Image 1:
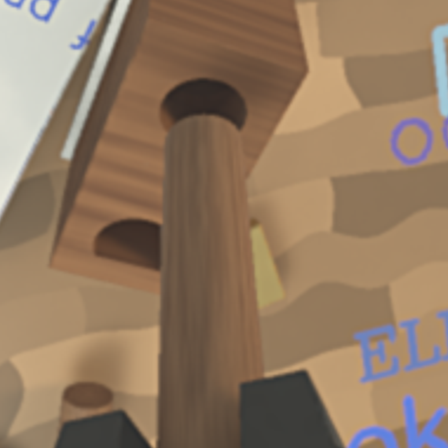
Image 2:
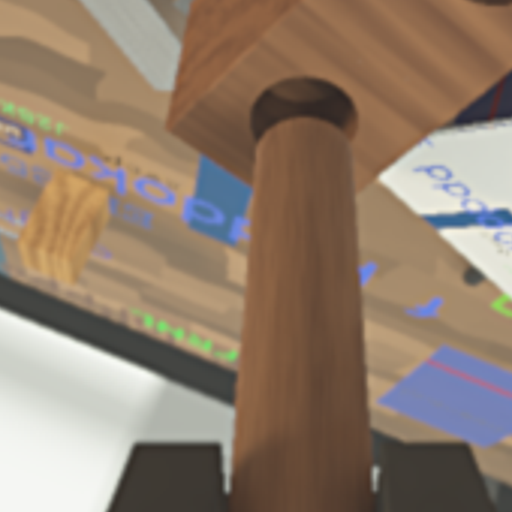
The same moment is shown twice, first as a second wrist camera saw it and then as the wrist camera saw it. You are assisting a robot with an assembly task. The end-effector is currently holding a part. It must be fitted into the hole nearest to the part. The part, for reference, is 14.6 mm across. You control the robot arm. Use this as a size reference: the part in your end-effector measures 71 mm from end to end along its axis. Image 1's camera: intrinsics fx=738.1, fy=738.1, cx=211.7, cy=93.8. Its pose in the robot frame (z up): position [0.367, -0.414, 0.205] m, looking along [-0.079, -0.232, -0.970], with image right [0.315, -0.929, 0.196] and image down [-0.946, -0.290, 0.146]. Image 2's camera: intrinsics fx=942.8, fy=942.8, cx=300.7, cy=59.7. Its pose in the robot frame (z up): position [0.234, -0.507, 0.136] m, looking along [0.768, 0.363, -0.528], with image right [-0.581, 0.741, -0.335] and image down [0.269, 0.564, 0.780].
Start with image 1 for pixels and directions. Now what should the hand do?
It's lined up and straight, so push it straight in.
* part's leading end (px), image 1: [203, 144]
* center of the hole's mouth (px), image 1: [203, 114]
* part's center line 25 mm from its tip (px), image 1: [207, 250]
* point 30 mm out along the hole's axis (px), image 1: [204, 226]
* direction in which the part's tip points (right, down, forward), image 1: [-0.03, -0.62, 0.78]
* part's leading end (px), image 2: [304, 157]
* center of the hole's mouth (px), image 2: [304, 121]
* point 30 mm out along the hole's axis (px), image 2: [303, 258]
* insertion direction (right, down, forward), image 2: [0.00, -0.54, 0.84]
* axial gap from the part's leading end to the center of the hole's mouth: 9.2 mm
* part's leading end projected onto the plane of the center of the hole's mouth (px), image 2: [304, 121]
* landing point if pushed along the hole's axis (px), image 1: [203, 114]
